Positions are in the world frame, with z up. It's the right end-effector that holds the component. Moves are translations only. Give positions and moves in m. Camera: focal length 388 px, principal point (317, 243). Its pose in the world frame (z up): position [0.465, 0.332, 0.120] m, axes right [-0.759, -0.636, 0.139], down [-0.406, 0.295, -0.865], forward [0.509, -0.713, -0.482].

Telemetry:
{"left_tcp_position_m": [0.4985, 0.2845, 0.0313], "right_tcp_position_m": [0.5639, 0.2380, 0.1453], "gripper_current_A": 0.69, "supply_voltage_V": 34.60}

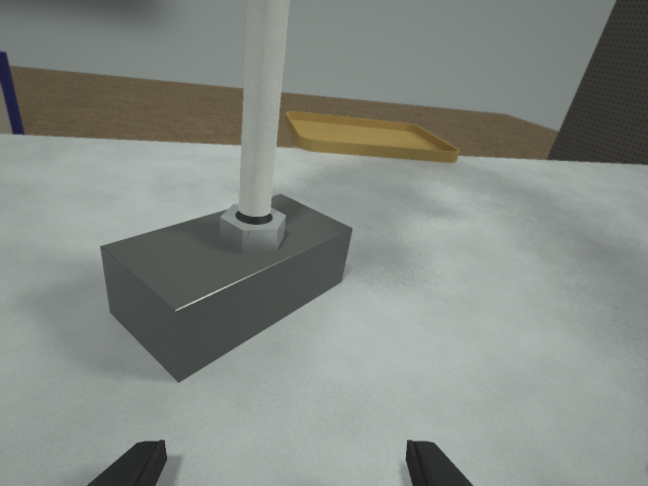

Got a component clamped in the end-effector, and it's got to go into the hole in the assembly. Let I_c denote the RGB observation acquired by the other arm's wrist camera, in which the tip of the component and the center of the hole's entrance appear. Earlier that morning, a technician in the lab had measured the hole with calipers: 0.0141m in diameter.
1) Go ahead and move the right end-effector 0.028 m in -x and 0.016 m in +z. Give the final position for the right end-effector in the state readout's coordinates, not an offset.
[0.5359, 0.2380, 0.1613]

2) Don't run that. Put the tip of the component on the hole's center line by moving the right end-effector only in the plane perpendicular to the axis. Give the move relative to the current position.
[-0.0020, 0.0018, 0.0000]

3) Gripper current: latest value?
0.69 A
